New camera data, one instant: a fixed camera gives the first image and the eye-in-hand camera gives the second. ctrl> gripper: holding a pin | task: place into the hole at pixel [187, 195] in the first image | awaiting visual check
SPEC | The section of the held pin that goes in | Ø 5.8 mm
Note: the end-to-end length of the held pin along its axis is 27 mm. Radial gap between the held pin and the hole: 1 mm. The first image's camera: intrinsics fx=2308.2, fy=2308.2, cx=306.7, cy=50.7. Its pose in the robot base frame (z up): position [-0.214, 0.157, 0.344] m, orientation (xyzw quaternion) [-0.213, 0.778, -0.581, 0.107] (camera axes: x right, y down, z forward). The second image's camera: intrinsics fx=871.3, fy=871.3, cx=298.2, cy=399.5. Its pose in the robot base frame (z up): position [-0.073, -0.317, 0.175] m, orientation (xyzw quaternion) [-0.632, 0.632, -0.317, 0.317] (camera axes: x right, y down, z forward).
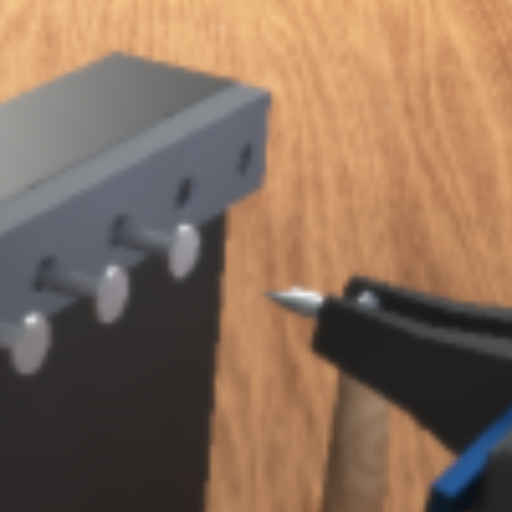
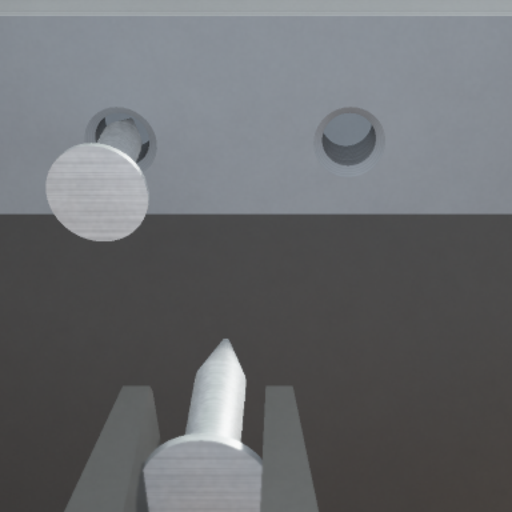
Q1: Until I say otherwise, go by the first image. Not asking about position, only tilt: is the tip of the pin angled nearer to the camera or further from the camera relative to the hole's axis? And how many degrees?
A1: 0.6 deg further

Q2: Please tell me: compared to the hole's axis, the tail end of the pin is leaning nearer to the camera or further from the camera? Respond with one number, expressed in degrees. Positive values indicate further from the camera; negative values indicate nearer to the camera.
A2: -0.6

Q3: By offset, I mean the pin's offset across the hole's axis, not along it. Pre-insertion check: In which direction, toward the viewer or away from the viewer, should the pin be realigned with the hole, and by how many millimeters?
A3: Away from the viewer, 9.1 mm

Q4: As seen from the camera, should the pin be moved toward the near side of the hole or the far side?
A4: far

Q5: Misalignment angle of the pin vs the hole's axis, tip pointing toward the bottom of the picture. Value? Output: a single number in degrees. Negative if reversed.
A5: 0.9

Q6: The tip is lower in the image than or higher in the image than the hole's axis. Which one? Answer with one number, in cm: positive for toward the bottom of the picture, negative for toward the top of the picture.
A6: 1.84
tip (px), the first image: x=264, y=293
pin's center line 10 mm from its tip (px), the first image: x=300, y=303
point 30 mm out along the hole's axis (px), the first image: x=291, y=223
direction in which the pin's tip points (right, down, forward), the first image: [-0.89, -0.19, 0.42]
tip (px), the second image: x=225, y=341
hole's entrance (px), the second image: x=349, y=142
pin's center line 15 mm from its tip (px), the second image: x=216, y=414
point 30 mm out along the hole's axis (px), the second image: x=361, y=237
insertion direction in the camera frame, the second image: [0.00, -0.60, 0.80]
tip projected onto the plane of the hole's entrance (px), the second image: x=240, y=226
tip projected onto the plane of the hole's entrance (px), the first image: x=151, y=261
